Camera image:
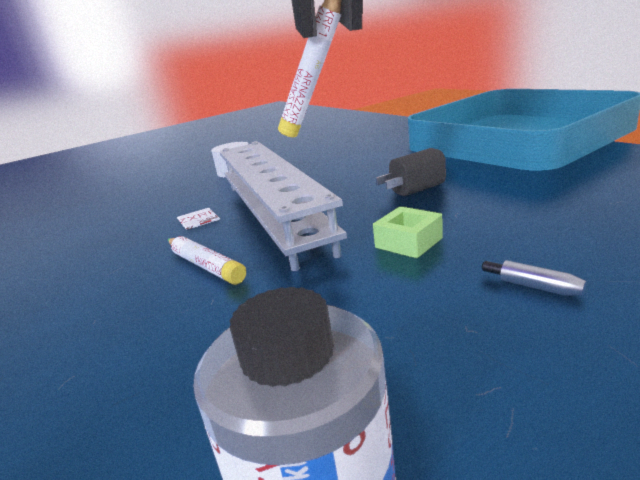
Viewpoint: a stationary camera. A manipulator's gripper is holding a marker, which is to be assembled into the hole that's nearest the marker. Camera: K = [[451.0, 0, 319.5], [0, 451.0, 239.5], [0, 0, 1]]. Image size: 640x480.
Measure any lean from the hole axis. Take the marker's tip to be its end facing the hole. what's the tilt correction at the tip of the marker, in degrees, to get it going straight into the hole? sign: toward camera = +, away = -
+9°
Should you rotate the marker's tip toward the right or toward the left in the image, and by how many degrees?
Toward the right, 28°
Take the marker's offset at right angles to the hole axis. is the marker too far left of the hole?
no
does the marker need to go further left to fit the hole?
yes
